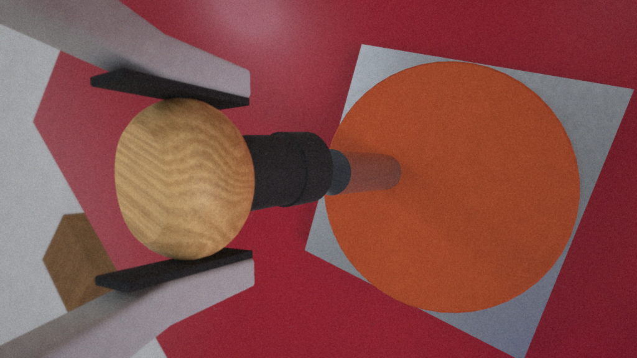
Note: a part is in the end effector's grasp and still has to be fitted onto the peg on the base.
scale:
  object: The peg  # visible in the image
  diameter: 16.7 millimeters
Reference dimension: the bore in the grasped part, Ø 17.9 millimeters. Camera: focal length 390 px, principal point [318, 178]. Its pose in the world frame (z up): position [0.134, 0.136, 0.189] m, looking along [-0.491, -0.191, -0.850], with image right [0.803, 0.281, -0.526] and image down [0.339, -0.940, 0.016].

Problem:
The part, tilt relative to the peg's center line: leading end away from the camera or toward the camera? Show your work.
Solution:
If it were straight, the part would be seen about 33° from end-on
It's seen about 44° from end-on
Its back end leans 44 - 33 = 11° away from the camera, so its leading end points toward the camera
Answer: toward

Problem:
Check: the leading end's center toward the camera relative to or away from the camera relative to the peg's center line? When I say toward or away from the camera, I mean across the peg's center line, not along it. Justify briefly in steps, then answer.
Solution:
Leading end at [306, 167], peg at [330, 172]
Gap along the axis ≈ 12.9 mm
Pushed straight on, it lands at [326, 167]
Its miss has a component of 3.9 px away from the camera
Scale that way ≈ 2.39 px/mm
Offset = 3.9 / 2.39 = 1.6 mm
Answer: away

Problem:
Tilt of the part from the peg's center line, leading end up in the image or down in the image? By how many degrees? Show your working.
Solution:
Leading end at [306, 167]
50 mm back along its center line: [162, 181]
If it were straight, that would be at [184, 165]
The difference has a component of 16.8 px down in the image
At about 4.29 px/mm, that's 16.8 / 4.29 = 3.9 mm
Its back end leans asin(3.9 / 50) = 4° that way, so its leading end points up in the image
Answer: up, 4°

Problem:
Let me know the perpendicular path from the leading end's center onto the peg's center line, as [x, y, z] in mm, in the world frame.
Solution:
[2.1, -1.1, 0.0]

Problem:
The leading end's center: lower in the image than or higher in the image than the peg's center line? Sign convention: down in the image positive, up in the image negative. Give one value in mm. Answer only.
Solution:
-1.7

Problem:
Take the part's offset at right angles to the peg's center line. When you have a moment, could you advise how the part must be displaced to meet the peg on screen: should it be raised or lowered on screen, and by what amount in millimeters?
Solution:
Lowered, 1.7 mm

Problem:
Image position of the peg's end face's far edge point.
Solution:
[310, 172]

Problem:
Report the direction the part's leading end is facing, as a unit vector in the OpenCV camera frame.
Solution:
[0.67, -0.09, 0.74]

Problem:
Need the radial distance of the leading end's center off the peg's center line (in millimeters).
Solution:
2.4 mm
